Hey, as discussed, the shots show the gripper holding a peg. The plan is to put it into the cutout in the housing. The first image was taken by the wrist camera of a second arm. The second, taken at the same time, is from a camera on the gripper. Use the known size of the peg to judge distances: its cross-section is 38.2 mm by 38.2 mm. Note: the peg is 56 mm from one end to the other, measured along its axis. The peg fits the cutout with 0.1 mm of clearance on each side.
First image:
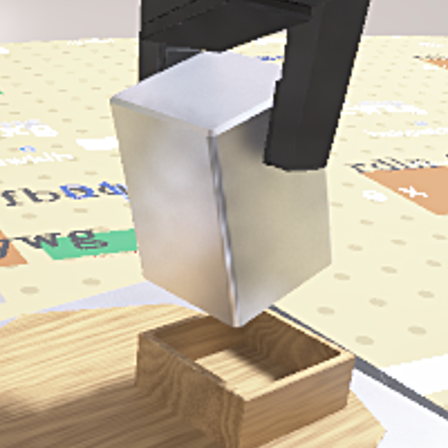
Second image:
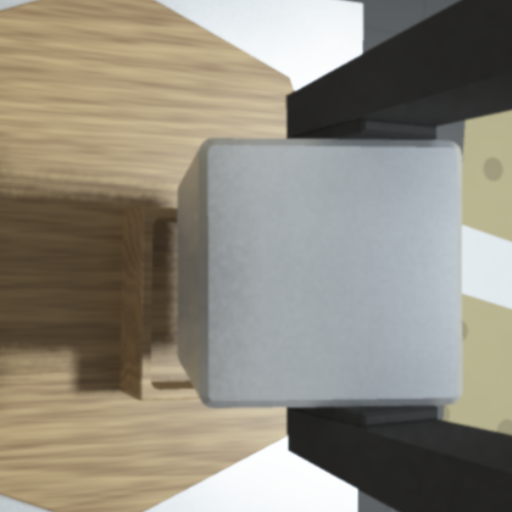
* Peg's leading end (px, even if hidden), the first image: [237, 272]
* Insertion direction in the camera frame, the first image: [-0.01, 0.90, 0.44]
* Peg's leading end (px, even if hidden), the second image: [268, 272]
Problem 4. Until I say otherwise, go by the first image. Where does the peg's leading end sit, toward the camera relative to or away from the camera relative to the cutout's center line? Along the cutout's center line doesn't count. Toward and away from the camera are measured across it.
Away
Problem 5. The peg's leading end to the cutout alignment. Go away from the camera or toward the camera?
Toward
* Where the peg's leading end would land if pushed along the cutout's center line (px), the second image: [233, 272]
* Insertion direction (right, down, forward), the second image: [-0.35, 0.01, 0.94]
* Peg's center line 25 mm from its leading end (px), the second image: [291, 272]
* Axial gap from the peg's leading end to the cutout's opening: 19 mm
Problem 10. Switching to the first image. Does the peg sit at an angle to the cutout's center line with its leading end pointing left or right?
Right
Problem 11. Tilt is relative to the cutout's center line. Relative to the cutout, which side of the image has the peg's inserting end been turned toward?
Right
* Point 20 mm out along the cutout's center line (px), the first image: [255, 277]
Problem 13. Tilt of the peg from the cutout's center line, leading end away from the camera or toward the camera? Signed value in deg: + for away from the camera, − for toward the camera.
12
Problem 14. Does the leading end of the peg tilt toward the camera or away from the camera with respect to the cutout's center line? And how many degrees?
Away, 12°
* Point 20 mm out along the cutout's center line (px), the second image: [269, 307]
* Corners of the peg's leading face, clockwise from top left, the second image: [182, 186], [352, 187], [352, 357], [183, 359]
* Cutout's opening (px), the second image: [231, 303]
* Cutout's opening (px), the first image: [247, 343]
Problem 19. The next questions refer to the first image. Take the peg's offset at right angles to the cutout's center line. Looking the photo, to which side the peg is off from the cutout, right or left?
Left
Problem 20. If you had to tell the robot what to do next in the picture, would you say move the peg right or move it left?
I'd say move it right.
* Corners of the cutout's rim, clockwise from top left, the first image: [150, 333], [248, 302], [344, 353], [245, 393]
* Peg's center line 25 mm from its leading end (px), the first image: [227, 193]
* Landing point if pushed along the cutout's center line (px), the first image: [231, 333]
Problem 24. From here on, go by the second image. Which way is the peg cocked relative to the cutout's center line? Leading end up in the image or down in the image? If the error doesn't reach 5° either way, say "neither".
neither
